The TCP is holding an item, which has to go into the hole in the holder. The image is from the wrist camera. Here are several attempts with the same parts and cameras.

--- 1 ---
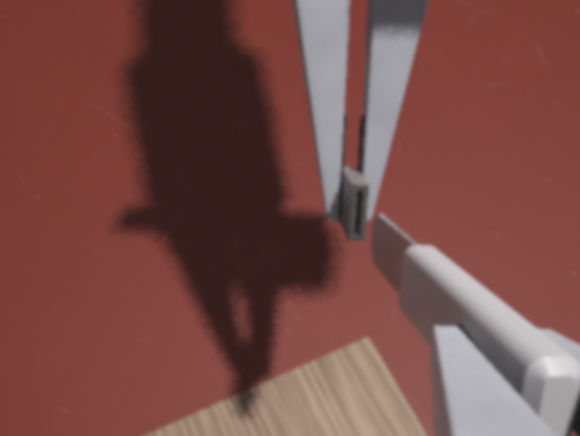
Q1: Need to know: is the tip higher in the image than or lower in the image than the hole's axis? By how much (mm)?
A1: 0.0 mm
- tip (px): (372, 234)
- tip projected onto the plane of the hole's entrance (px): (359, 213)

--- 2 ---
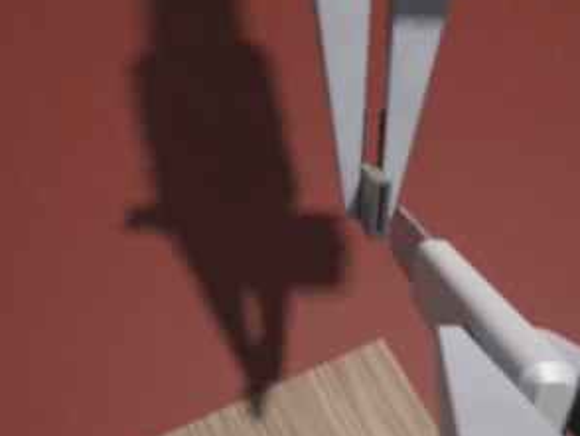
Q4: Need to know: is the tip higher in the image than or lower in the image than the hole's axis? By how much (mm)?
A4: 0.0 mm
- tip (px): (391, 225)
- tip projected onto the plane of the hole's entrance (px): (380, 210)

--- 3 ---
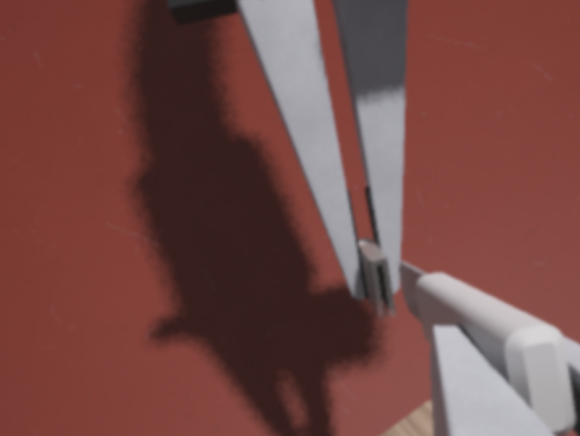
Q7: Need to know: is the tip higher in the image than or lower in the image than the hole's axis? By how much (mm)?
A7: higher, 4.1 mm
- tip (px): (401, 283)
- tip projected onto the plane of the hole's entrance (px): (396, 276)

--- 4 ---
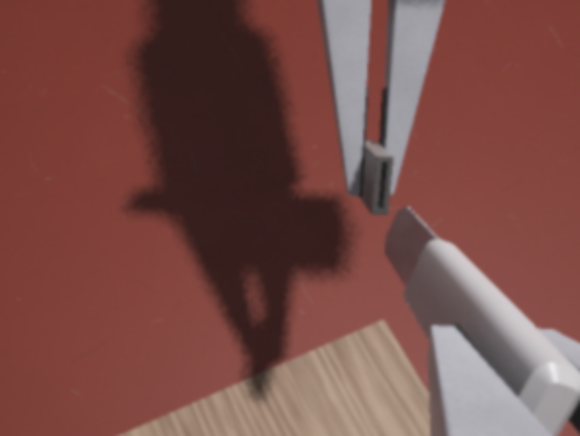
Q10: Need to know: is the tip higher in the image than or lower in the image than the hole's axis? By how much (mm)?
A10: lower, 6.5 mm
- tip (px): (392, 224)
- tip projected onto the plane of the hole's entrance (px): (377, 205)

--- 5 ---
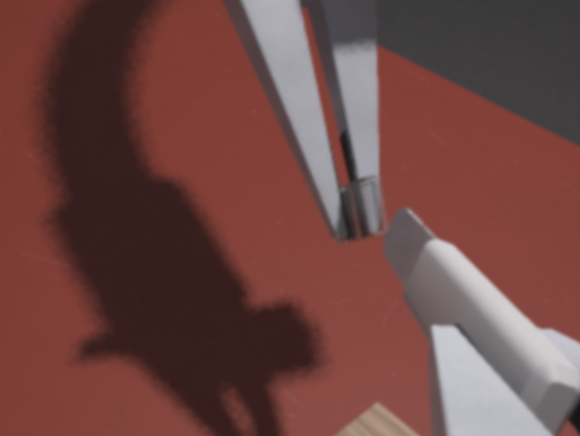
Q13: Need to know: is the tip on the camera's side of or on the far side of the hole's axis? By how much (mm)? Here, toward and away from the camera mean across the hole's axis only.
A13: camera's side, 3.5 mm
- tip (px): (390, 225)
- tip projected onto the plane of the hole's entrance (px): (371, 229)

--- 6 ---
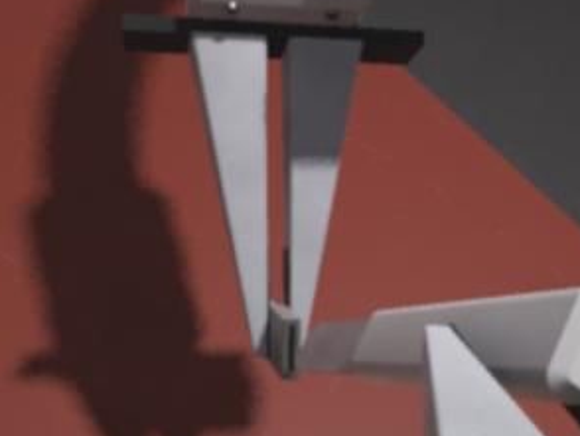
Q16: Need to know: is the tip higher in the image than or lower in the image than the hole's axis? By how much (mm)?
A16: higher, 2.4 mm
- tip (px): (301, 347)
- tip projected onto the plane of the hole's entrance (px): (296, 341)

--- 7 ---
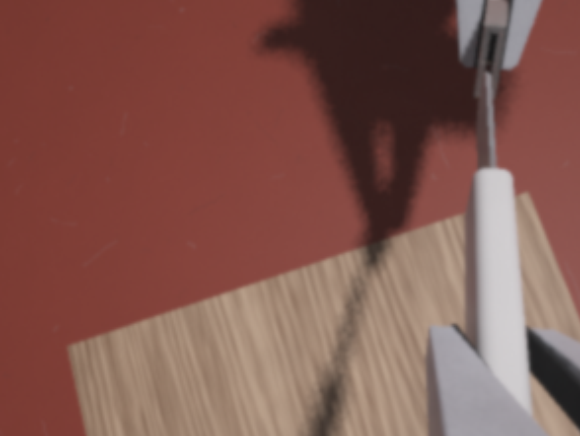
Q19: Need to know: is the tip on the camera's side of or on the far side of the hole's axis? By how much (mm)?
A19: far side, 4.3 mm
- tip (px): (482, 86)
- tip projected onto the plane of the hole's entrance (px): (483, 79)

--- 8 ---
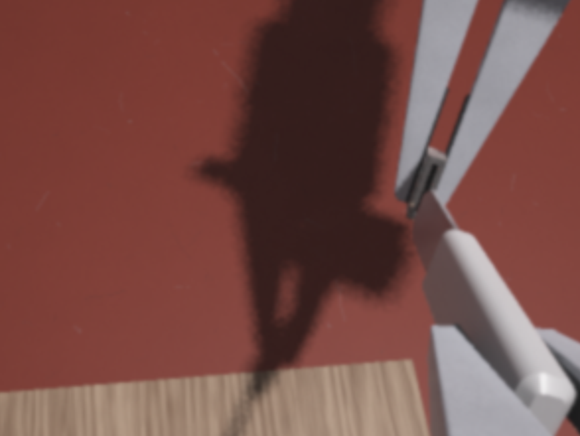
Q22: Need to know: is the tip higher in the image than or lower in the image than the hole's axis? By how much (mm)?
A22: lower, 4.9 mm
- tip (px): (419, 207)
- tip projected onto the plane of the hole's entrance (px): (419, 206)
